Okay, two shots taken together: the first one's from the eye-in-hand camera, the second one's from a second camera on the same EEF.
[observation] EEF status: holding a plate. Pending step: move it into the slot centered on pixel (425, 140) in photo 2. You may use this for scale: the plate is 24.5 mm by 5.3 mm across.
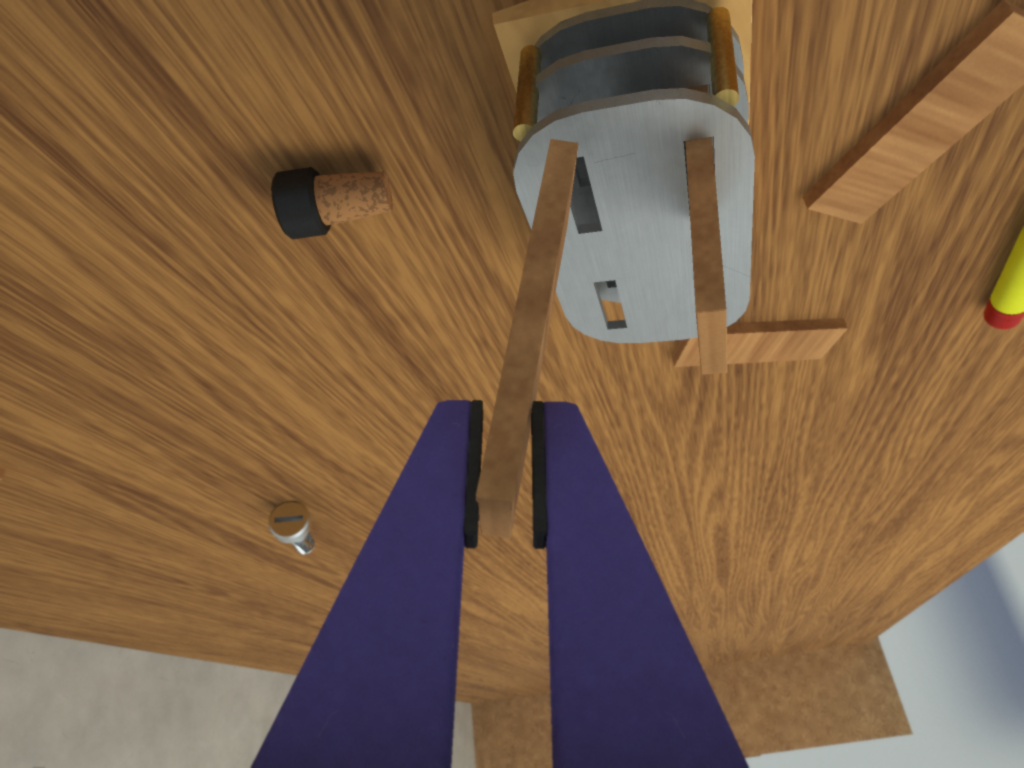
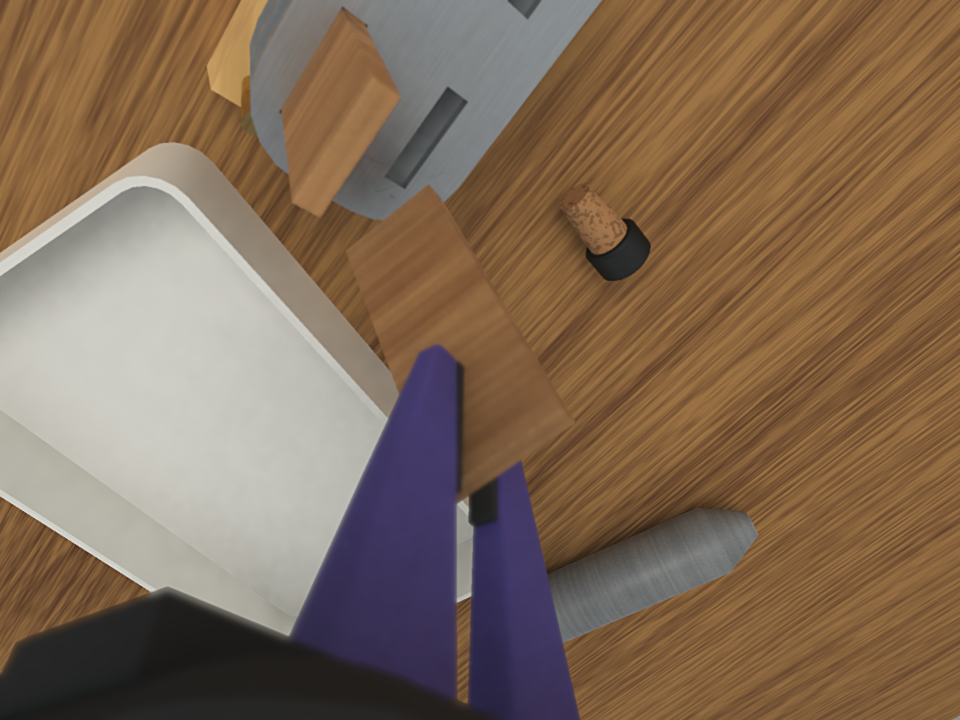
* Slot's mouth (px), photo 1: (580, 198)
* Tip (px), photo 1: (559, 184)
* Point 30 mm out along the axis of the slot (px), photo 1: (577, 306)
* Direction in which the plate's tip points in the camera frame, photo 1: [0.17, -0.89, 0.42]
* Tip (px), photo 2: (393, 224)
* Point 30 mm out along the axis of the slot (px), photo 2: (455, 199)
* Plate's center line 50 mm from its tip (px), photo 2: (465, 374)
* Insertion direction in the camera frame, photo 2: [-0.26, -0.64, 0.72]
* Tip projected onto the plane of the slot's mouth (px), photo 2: (385, 200)
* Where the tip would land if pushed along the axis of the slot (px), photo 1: (562, 141)
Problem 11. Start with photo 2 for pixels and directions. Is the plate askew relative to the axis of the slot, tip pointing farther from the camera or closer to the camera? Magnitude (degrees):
Closer, 6°
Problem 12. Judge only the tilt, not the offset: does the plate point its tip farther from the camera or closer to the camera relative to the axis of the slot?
Closer
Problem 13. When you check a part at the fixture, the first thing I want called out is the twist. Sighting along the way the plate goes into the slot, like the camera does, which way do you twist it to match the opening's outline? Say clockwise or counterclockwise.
counterclockwise
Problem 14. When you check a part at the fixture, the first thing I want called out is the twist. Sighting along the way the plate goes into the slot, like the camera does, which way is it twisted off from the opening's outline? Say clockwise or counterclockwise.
clockwise
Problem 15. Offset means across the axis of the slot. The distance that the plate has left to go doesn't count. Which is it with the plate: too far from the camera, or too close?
Too far from the camera, 10.2 mm.
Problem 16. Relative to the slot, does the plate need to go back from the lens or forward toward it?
Forward toward the lens, 10.2 mm.
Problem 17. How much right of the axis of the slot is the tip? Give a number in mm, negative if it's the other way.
-14.4
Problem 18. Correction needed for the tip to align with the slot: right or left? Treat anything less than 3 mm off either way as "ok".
Right
